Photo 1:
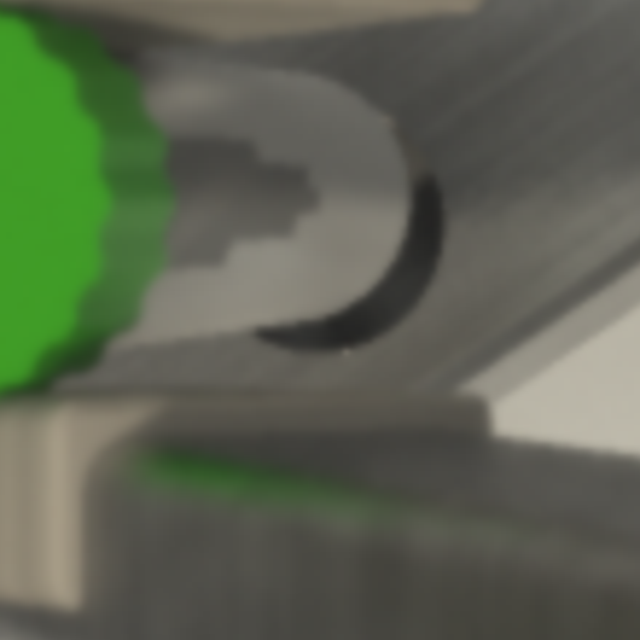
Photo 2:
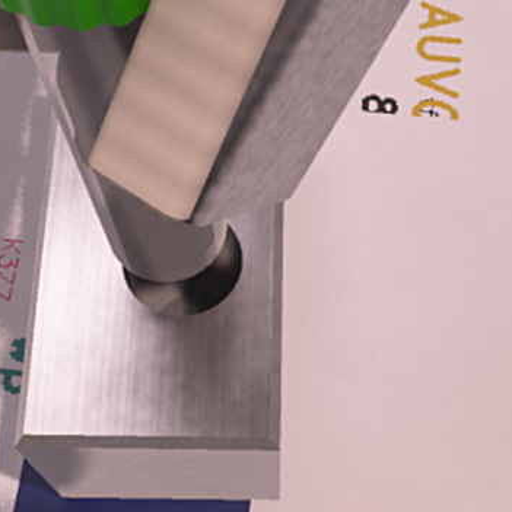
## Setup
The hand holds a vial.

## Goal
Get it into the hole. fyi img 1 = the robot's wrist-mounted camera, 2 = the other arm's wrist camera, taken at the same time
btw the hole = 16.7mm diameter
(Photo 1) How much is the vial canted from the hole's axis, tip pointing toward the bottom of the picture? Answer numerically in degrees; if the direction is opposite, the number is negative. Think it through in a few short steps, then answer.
Tip at (291, 197)
50 mm back along its center line: (30, 200)
If it were straight, that would be at (79, 159)
The difference has a component of 40.3 px toward the bottom of the picture
At about 20.21 px/mm, that's 40.3 / 20.21 = 2.0 mm
Its rear end leans asin(2.0 / 50) = 2° that way, so its tip points toward the top of the picture
=> -2

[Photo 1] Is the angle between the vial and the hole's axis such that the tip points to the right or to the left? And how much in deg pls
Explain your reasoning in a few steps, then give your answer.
Tip at (291, 197)
50 mm back along its center line: (30, 200)
If it were straight, that would be at (79, 159)
The difference has a component of 50.1 px to the left
At about 19.46 px/mm, that's 50.1 / 19.46 = 2.6 mm
Its rear end leans asin(2.6 / 50) = 3° that way, so its tip points to the right
=> 3° right

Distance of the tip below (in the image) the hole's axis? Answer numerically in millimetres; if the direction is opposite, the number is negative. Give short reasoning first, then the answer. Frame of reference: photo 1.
Tip at (291, 197), hole at (317, 225)
Gap along the axis ≈ 7.8 mm
Pushed straight in, it lands at (316, 201)
Its miss has a component of 23.7 px toward the top of the picture
Scale that way ≈ 15.35 px/mm
Offset = 23.7 / 15.35 = 1.5 mm
=> -1.5
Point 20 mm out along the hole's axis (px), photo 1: (249, 215)
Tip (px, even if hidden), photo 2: (167, 228)
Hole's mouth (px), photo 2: (182, 260)
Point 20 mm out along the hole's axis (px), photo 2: (167, 187)
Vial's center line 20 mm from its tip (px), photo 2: (148, 155)
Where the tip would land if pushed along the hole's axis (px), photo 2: (173, 254)
